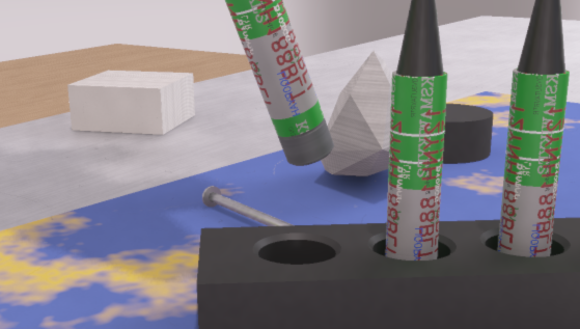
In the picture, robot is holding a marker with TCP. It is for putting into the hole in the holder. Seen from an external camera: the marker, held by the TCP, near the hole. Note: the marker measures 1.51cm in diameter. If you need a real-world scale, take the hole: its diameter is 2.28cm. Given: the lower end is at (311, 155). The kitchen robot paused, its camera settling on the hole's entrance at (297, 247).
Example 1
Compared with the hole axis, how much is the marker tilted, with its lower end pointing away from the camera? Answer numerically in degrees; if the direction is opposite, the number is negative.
+9
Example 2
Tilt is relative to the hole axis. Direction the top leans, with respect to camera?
Toward the camera.
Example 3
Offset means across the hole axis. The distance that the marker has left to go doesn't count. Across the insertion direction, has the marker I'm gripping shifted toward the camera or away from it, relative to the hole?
It has shifted away from the camera.
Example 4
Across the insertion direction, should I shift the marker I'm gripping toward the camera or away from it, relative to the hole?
I should shift it toward the camera.
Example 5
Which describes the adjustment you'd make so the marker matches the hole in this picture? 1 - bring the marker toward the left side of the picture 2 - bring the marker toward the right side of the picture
1
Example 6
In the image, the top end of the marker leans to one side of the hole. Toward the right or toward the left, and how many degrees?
Toward the left, 19°
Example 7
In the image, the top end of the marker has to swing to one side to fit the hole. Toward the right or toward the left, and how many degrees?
Toward the right, 19°
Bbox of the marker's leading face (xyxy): [291, 144, 331, 166]
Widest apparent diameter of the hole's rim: 78 px
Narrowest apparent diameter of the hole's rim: 28 px
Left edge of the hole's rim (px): (258, 247)
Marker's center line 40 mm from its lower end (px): (265, 33)
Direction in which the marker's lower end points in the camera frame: [0.34, 0.83, 0.45]
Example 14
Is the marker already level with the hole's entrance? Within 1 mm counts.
No
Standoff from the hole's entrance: 22.6 mm
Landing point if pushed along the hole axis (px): (311, 224)
